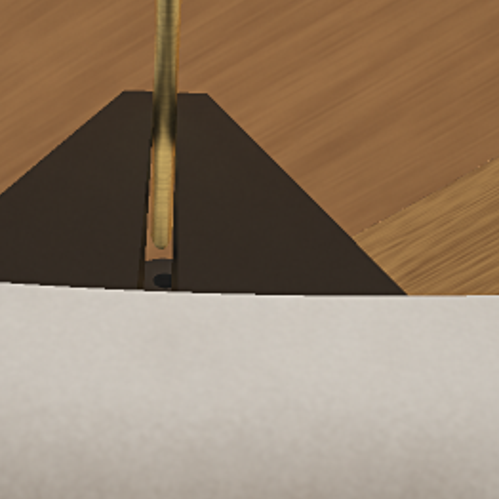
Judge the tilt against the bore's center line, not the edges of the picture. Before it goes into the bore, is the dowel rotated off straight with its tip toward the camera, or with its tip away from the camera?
It's rotated with its tip away from the camera.
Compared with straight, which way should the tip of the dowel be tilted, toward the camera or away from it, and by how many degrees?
Toward the camera, 9°
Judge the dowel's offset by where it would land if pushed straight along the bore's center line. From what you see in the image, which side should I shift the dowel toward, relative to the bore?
The right
